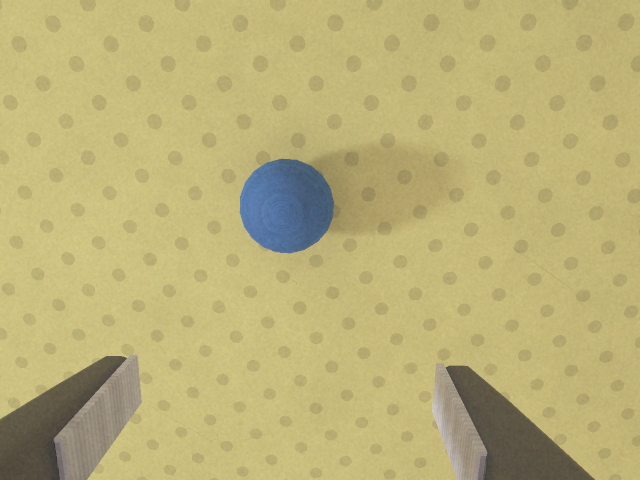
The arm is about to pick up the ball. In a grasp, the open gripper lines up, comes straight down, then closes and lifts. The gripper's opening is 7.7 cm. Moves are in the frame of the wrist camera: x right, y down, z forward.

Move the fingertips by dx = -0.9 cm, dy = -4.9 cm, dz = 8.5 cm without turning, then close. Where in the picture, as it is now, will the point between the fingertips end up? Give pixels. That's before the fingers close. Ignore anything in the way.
[280, 213]

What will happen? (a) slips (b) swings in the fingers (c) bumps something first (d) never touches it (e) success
e

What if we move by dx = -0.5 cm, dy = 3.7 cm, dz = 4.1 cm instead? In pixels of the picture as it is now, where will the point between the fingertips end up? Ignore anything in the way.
[280, 447]

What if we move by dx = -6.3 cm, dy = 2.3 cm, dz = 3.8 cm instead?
[115, 412]
